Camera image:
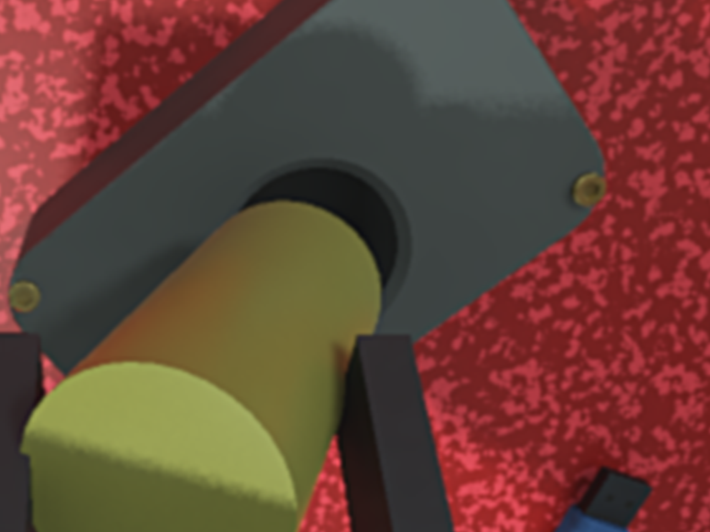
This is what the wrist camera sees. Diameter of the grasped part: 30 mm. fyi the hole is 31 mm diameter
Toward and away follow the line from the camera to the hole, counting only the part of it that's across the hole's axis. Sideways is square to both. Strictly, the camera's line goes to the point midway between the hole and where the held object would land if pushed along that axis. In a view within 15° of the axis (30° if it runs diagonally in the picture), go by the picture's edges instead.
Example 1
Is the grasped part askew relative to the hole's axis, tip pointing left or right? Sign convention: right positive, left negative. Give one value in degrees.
+17.8
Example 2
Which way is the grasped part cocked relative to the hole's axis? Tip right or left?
Right
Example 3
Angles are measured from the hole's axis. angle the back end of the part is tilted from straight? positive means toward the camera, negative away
+10.4°
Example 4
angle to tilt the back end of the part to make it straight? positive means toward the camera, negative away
-10.4°
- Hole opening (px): (314,255)
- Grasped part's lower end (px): (286,293)
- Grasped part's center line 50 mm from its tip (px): (196,430)
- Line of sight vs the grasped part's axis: 22.1°
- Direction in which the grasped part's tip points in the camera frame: [0.32, -0.38, 0.87]
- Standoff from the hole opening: 18 mm
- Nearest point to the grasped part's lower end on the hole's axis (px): (334,290)
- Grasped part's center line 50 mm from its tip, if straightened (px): (352,442)
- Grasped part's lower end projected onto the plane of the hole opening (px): (270,258)
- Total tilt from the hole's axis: 20.6°
